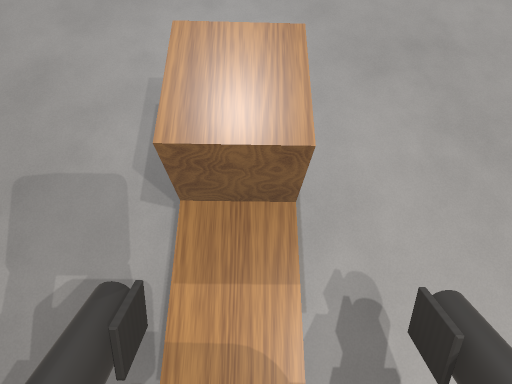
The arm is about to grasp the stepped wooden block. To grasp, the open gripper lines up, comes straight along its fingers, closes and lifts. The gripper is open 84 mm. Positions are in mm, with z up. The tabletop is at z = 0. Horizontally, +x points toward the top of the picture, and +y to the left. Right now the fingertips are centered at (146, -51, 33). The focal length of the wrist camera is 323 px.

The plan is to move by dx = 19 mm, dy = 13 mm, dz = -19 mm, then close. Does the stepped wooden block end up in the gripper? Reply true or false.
true

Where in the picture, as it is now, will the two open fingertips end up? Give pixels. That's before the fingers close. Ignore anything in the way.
(132, 256) and (347, 262)
